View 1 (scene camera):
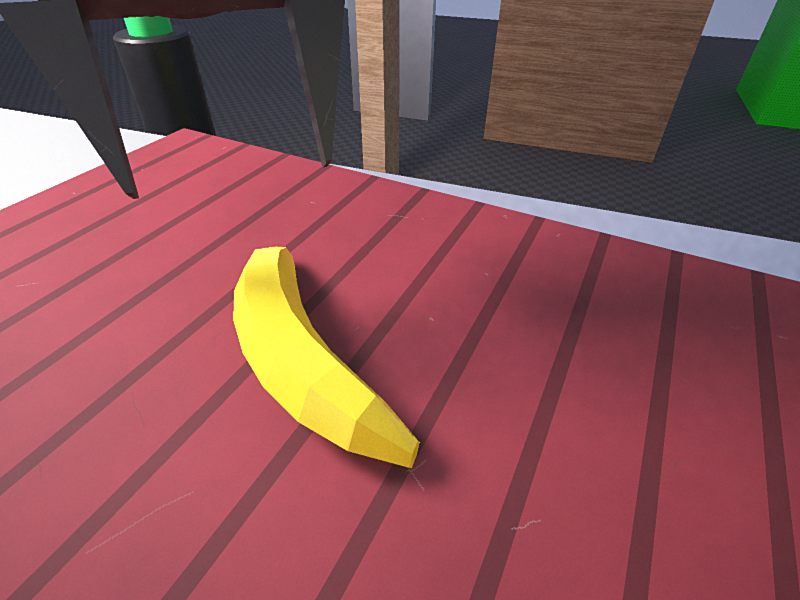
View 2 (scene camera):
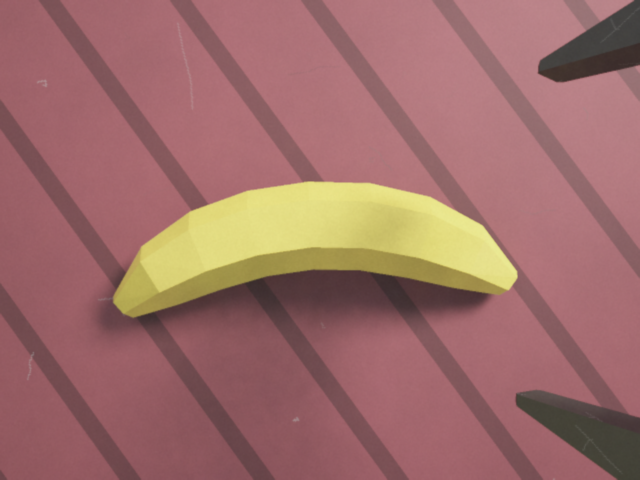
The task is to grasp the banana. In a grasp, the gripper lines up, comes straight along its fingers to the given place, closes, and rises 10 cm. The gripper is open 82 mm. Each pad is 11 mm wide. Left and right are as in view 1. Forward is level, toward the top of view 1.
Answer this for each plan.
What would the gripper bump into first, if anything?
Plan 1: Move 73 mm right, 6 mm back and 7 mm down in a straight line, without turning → Nothing
